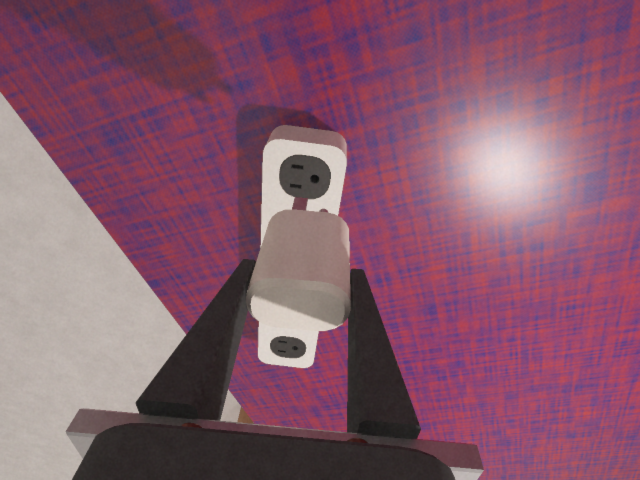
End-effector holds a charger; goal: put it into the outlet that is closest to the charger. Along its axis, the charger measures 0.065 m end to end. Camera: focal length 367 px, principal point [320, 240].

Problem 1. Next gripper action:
Turn the charger 3 degrees clockwise, as seen from its tail end. Shift the charger 6.6 mm left and 7.1 mm away from the camera. Then push it straight in.
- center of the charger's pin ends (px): [311, 211]
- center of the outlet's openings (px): [304, 177]
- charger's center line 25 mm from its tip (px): [307, 241]
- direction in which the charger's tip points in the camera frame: [0.05, -0.57, 0.82]
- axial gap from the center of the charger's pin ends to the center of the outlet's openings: 48.3 mm
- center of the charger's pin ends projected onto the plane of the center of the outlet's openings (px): [317, 168]
